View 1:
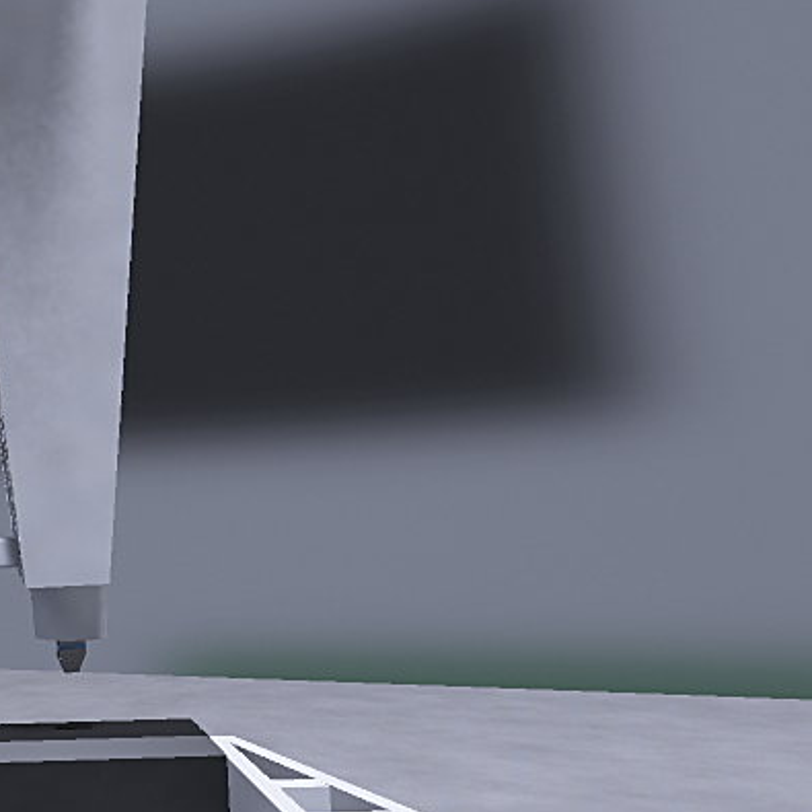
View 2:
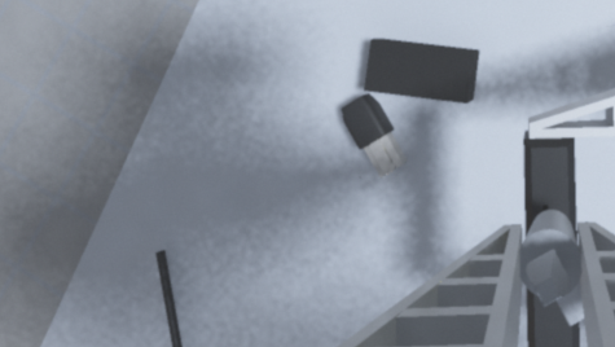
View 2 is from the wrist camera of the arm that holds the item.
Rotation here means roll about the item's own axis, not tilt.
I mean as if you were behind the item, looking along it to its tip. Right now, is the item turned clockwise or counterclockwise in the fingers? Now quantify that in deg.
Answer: Counterclockwise, 27 degrees
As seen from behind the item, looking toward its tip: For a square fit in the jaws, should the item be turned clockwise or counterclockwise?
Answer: Clockwise
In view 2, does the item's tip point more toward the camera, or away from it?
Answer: Away
